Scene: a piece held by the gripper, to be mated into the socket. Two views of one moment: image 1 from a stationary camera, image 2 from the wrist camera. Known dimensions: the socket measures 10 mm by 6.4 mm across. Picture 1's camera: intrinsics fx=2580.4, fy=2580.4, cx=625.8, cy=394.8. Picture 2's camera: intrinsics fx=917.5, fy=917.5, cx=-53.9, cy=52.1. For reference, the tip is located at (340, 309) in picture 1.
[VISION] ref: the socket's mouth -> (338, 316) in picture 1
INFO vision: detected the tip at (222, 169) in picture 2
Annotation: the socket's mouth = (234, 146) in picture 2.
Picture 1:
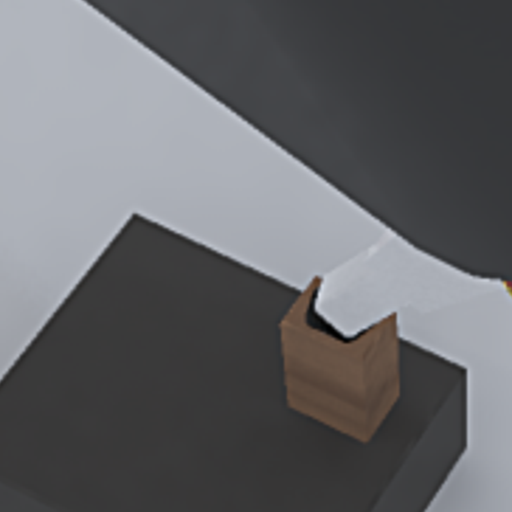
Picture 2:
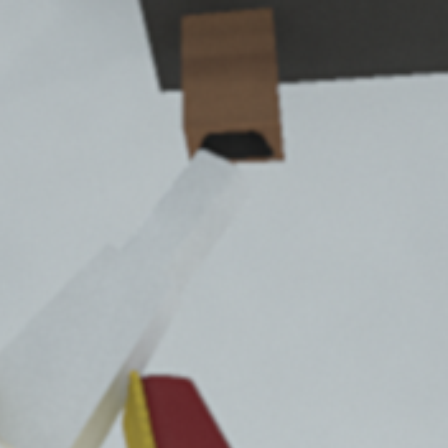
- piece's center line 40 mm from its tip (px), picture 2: (37, 414)
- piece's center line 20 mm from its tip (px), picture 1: (410, 268)

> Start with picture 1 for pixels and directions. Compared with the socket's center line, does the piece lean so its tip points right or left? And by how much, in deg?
left, 27 degrees

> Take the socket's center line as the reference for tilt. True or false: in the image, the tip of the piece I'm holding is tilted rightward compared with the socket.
False
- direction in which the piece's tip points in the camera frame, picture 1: [-0.53, 0.23, 0.81]
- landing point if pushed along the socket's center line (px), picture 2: (221, 138)
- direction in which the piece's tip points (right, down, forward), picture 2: [0.65, -0.68, 0.35]
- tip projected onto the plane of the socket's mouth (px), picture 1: (341, 330)
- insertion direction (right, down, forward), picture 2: [0.16, -0.75, 0.64]

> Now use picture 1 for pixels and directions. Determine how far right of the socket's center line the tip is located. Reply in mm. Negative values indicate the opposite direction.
0

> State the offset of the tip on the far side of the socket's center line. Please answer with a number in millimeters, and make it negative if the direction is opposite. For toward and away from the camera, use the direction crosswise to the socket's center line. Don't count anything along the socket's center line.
-2
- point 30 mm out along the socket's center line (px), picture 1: (330, 180)

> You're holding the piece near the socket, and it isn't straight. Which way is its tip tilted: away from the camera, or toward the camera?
away

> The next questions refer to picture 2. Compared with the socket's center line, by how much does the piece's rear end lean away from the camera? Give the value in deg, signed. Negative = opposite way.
+3

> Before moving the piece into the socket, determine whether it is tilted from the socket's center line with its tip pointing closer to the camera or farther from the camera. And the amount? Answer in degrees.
closer, 3 degrees

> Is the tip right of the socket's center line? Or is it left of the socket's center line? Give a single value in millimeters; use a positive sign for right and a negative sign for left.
-2
